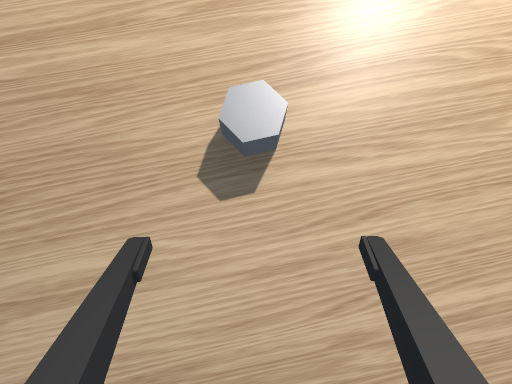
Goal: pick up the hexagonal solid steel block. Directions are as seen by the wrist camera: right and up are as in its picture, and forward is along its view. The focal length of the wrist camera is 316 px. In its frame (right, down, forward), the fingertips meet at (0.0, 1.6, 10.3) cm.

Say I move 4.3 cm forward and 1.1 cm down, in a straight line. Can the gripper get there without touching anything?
Yes.
